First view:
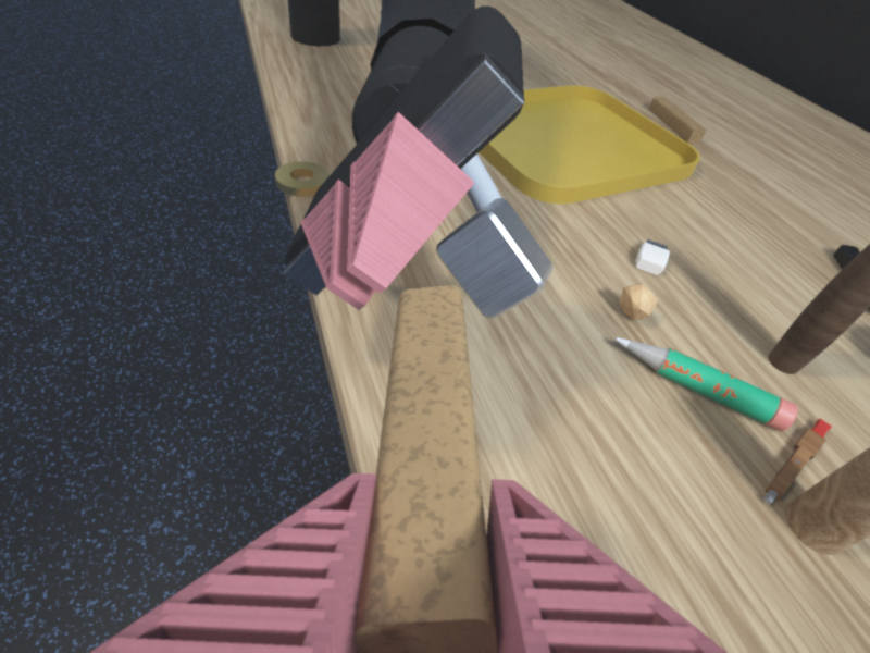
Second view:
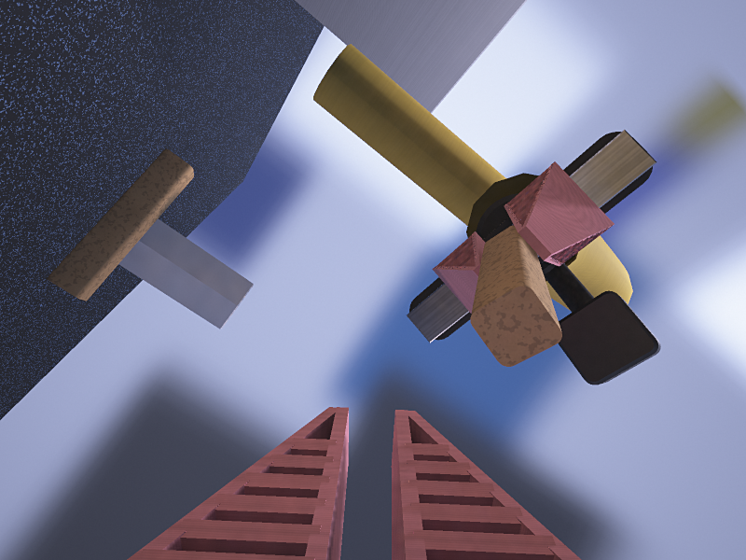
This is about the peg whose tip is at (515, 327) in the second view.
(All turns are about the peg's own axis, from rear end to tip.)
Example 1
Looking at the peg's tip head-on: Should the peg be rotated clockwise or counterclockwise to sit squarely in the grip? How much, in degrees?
8° counterclockwise
